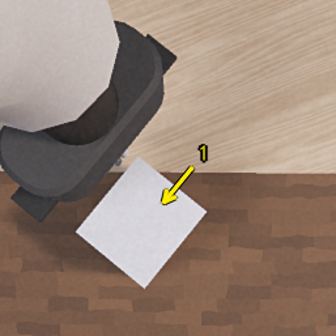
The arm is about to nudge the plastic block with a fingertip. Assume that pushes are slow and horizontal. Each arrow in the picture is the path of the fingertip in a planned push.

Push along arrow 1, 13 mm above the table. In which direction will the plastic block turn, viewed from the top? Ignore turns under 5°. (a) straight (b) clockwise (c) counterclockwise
a
